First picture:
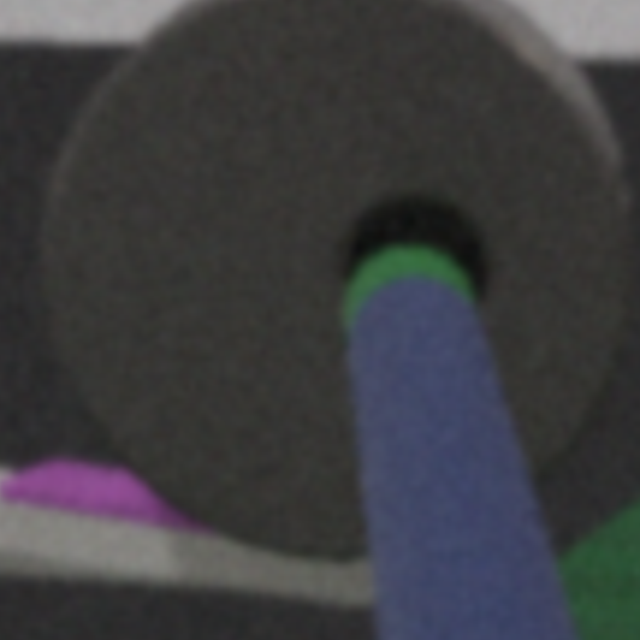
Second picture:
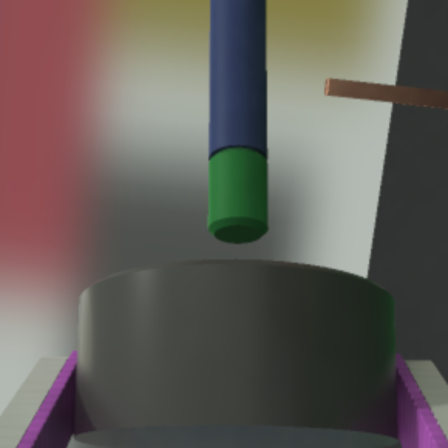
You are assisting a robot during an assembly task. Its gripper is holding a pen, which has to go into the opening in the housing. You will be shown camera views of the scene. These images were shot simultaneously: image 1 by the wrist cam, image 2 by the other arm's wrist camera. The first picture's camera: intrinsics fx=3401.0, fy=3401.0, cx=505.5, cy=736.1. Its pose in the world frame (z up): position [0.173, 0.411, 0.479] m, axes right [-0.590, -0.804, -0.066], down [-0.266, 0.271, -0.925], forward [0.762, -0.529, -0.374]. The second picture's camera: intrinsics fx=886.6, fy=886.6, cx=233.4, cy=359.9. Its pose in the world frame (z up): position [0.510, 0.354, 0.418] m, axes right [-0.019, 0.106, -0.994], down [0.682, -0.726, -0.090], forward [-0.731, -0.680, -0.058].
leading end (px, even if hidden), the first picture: x=409, y=309
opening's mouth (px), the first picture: x=416, y=279
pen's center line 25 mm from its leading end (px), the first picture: x=422, y=374
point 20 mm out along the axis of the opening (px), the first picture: x=407, y=327
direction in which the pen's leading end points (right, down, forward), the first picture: [-0.06, -0.30, 0.95]
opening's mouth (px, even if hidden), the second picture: x=237, y=312
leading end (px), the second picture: x=238, y=234
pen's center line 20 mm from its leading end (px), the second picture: x=238, y=126
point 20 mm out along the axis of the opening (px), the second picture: x=239, y=196
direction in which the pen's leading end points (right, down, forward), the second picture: [0.00, 0.97, -0.25]
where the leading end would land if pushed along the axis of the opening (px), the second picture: x=237, y=312
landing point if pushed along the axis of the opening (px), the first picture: x=414, y=278
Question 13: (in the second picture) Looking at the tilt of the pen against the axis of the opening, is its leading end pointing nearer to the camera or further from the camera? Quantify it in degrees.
nearer, 4°
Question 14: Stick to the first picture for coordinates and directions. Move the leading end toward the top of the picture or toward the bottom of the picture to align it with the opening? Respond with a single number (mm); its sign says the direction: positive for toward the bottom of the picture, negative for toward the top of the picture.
+0.1
